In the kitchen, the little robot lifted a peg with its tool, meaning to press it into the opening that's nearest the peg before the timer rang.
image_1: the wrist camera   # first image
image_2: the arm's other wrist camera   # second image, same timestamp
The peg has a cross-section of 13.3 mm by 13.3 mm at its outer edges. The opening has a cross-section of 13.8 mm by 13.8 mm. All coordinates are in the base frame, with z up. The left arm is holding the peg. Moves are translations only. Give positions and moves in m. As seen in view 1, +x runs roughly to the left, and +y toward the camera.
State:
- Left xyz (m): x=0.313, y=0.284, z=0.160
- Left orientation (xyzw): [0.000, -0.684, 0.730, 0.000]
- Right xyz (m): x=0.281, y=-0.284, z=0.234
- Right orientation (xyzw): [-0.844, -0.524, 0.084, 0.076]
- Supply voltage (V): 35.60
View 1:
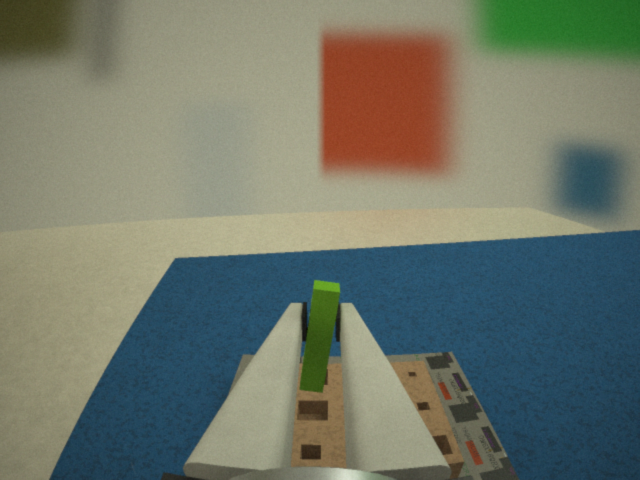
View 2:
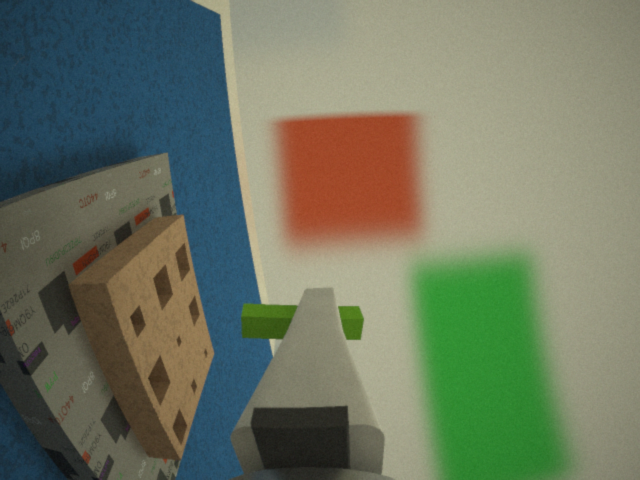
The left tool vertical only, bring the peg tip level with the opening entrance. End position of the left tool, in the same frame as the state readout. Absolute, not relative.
x=0.313, y=0.284, z=0.098
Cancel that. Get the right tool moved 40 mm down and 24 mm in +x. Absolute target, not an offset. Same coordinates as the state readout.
x=0.305, y=-0.284, z=0.194
